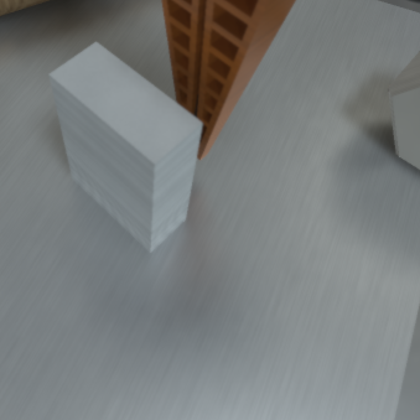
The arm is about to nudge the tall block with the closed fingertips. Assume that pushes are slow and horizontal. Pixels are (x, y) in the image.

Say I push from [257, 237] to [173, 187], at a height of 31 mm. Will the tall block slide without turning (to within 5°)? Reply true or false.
true
